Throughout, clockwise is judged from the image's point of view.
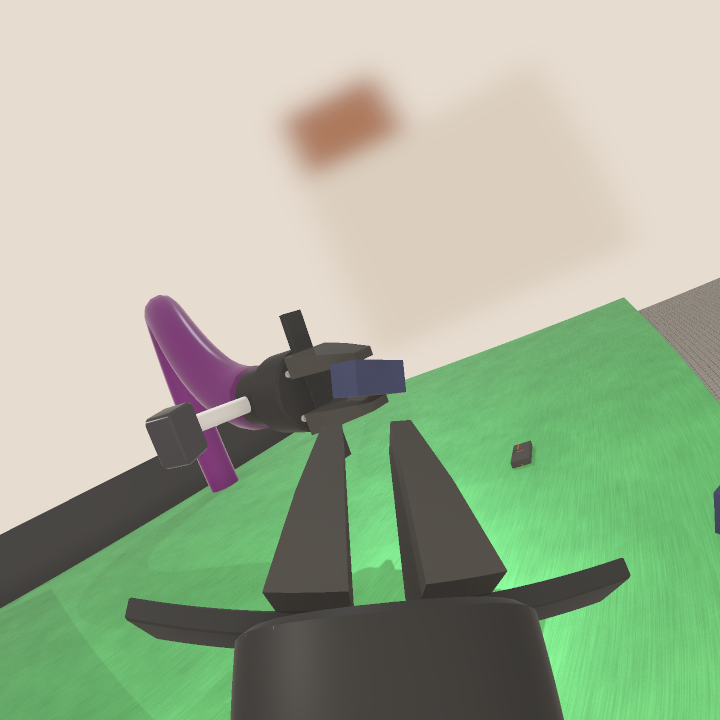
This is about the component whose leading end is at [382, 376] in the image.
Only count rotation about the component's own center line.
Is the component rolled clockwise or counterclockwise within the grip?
Clockwise

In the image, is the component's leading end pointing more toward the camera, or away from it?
Toward
